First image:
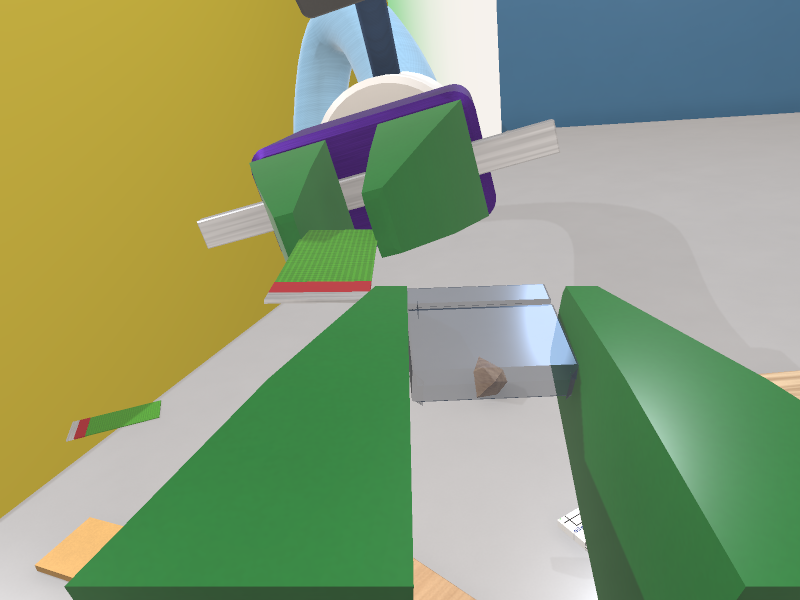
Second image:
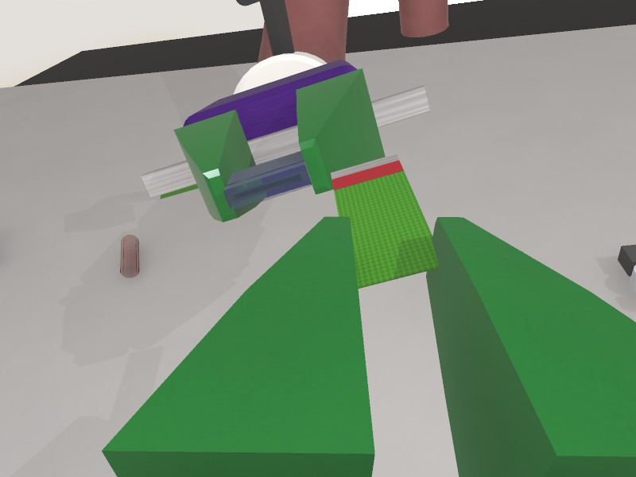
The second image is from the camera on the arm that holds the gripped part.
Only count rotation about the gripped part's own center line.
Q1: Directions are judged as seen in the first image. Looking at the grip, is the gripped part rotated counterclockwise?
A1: no
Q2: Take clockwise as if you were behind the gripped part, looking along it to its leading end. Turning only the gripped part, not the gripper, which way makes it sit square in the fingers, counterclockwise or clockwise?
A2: clockwise
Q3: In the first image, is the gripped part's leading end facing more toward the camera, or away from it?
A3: toward
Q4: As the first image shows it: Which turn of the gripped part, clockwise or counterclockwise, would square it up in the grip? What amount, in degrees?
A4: 16° counterclockwise
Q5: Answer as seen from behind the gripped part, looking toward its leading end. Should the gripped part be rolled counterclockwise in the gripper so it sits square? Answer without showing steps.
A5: no
